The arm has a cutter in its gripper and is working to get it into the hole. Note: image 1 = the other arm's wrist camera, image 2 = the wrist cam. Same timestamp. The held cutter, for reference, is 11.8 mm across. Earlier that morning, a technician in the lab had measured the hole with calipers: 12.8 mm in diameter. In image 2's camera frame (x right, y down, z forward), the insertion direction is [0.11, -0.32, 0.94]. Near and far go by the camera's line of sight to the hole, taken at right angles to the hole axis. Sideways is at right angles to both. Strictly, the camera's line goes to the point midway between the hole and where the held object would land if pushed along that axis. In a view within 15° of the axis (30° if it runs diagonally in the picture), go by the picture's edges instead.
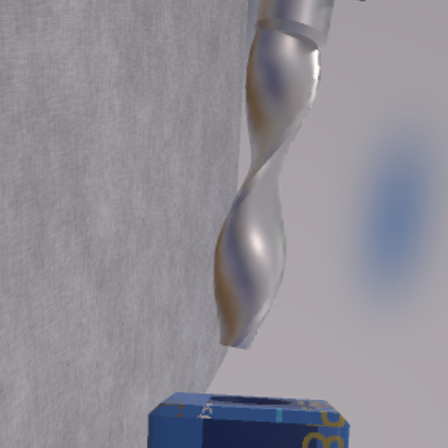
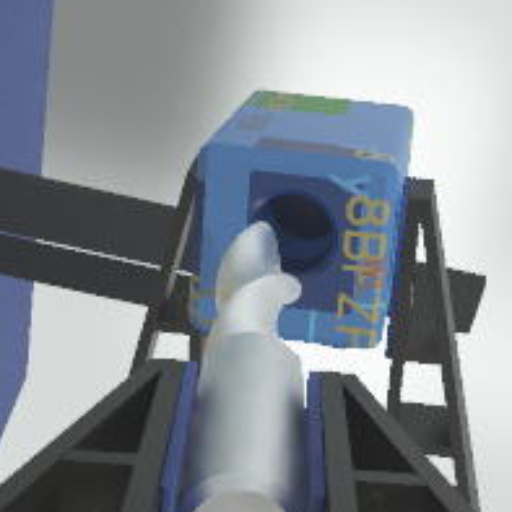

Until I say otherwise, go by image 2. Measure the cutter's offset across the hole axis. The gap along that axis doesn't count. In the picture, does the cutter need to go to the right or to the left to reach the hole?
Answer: It needs to go to the right.
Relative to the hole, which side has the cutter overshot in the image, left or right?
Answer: Left
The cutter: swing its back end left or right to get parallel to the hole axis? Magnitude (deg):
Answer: 7 deg left
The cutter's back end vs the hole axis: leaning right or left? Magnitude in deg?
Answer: 7 deg right
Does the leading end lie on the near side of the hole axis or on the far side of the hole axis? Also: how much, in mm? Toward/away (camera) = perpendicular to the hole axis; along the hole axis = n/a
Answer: 2.5 mm to the far side
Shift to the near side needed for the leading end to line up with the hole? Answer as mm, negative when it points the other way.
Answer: +2.5
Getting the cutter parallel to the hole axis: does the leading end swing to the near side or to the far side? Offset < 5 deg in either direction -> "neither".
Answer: neither
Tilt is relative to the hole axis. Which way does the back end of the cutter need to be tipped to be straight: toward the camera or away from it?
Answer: The back end needs to be tipped away from the camera.
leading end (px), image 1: (234, 347)
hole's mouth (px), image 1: (249, 400)
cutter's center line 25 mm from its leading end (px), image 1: (261, 193)
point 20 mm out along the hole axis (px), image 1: (256, 279)
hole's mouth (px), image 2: (290, 236)
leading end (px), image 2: (261, 259)
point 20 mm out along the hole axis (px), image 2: (271, 274)
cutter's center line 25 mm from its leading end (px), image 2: (257, 313)
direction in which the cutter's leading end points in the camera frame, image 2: [-0.02, -0.32, 0.95]
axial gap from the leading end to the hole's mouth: 8.8 mm
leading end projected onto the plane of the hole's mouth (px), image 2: (269, 243)
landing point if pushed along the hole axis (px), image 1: (231, 400)
